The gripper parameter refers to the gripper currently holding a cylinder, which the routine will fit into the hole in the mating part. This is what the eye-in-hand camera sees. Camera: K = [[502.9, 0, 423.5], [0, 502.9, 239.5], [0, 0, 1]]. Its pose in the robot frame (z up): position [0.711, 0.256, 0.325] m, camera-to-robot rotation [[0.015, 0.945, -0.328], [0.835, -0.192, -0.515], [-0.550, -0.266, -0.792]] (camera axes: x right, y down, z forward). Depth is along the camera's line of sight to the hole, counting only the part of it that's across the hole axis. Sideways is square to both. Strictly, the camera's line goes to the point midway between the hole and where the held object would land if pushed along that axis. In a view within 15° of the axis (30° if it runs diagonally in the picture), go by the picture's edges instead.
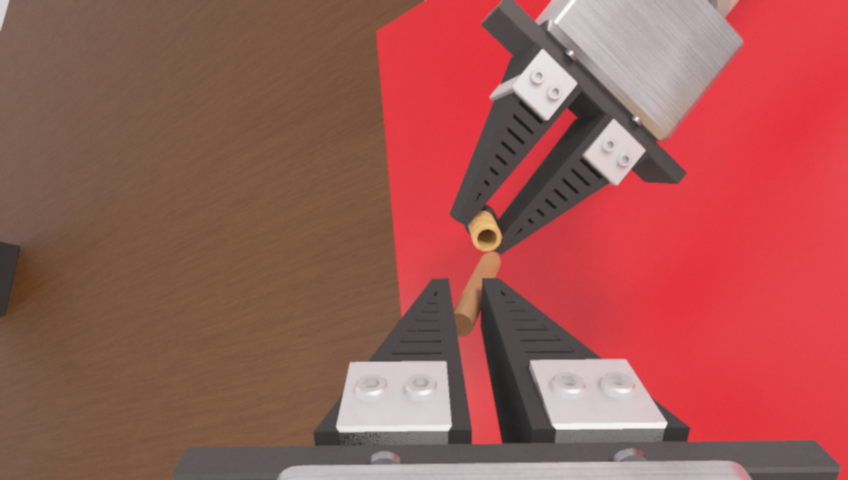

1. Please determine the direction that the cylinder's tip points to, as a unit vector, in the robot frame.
[-0.61, -0.14, -0.78]
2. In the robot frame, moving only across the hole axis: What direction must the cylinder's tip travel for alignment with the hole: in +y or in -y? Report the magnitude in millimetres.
+y, 0.5 mm
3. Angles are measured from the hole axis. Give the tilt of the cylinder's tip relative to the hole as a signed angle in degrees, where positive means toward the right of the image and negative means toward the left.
+17°
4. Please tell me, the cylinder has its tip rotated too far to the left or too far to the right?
Too far to the right.
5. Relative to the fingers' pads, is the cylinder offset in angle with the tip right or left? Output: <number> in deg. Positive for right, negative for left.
+18
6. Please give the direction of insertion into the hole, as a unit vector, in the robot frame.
[-0.62, -0.43, -0.66]
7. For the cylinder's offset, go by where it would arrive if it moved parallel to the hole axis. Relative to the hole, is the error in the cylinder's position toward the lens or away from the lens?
Away from the lens
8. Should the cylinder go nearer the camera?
Yes
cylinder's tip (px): (492, 257)
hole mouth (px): (487, 238)
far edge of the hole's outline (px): (490, 247)
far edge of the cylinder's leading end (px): (494, 263)
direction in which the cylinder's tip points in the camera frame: [0.30, -0.34, 0.89]
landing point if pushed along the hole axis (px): (489, 247)
